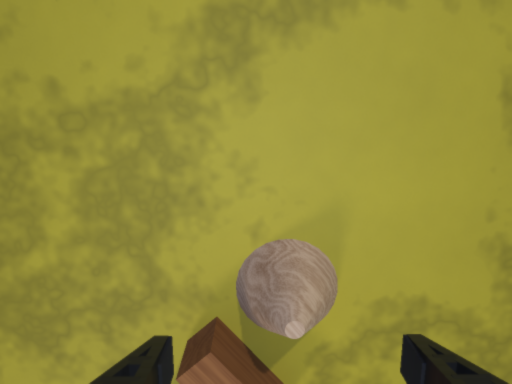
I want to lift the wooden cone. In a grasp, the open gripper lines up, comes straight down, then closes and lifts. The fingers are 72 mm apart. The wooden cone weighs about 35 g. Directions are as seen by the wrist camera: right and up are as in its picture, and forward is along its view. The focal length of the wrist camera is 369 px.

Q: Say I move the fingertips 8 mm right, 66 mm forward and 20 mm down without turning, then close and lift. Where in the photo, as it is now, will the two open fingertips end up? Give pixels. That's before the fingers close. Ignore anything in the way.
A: [220, 335] and [365, 334]

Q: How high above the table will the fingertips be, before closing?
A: 50 mm

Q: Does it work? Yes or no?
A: No
